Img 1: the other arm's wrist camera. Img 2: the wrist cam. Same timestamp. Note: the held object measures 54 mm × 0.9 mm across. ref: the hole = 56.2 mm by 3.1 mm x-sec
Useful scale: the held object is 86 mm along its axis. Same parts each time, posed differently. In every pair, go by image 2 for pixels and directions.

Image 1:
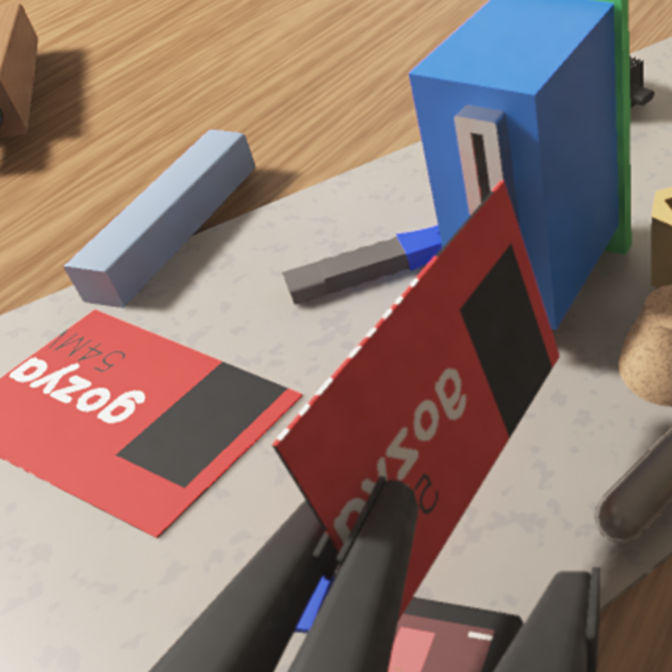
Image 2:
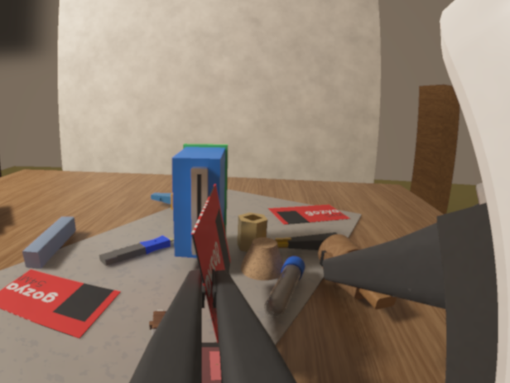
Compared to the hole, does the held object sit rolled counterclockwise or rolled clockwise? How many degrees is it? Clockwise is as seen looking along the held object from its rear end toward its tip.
12° counterclockwise
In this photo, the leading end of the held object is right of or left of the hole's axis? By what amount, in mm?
17.3 mm right
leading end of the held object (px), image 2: (222, 223)

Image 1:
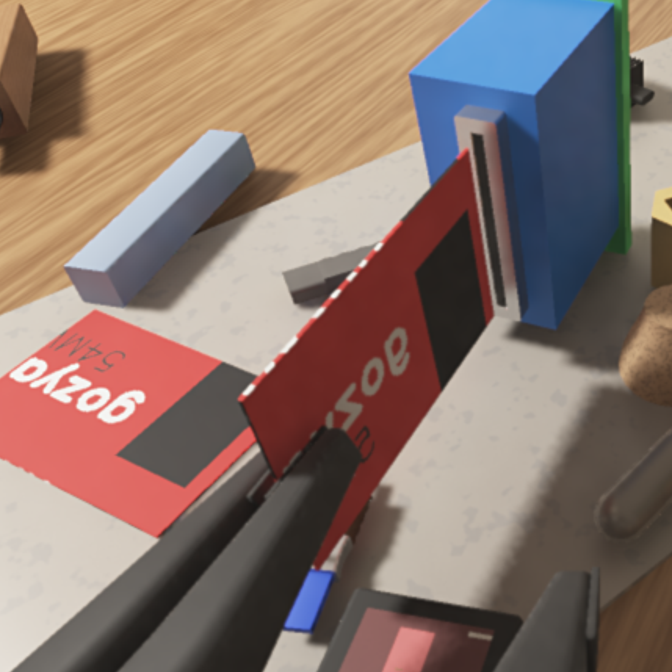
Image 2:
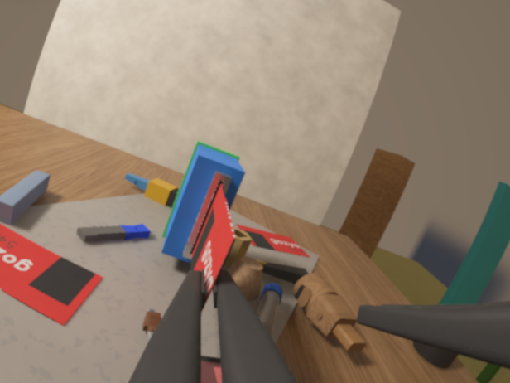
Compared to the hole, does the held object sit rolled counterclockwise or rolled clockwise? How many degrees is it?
0°
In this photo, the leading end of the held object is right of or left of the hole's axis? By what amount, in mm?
0.1 mm right
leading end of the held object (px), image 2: (206, 221)
